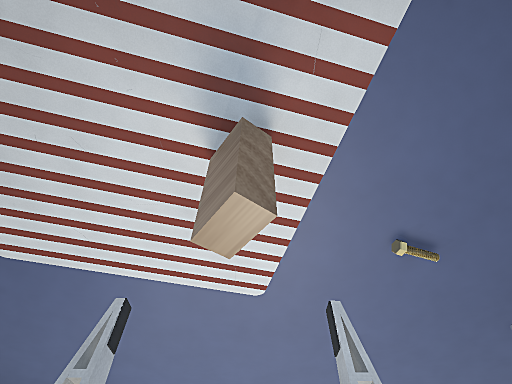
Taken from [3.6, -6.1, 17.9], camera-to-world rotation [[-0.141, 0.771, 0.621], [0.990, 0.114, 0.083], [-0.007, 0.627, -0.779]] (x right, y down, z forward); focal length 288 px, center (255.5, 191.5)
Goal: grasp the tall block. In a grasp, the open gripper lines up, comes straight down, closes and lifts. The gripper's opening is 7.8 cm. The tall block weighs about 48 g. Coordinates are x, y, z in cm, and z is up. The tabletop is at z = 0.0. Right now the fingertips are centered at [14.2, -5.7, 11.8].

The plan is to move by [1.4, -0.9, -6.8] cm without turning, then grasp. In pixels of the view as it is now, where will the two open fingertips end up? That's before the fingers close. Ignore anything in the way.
[156, 210] and [284, 212]

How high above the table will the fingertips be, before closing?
5.0 cm

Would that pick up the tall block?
No.

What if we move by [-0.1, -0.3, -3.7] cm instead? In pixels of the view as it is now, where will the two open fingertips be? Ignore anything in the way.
[149, 231] and [307, 233]

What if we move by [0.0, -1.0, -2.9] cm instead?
[130, 243] and [296, 245]
